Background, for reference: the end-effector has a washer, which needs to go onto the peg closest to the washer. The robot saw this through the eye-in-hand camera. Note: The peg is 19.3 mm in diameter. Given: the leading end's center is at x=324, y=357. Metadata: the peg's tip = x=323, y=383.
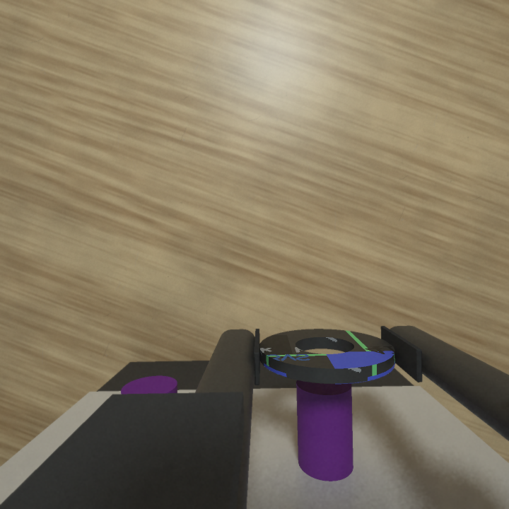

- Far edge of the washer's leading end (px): x=324, y=339
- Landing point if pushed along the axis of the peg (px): x=325, y=385
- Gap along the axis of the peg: 9.8 mm
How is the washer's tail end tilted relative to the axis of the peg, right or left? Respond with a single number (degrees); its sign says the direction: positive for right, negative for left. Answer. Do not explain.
0
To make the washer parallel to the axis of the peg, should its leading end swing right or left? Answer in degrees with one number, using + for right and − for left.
0
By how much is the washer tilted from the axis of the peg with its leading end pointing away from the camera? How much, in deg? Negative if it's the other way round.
0
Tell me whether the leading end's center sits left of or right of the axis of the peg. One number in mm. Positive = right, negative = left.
0.5
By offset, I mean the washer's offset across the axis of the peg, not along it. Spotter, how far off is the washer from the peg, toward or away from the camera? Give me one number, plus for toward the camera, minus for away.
+2.1 mm
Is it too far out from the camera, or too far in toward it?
Too far in toward the camera, 2.1 mm.
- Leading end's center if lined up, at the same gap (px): x=322, y=355
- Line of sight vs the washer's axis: 72 deg
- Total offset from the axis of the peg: 2.2 mm
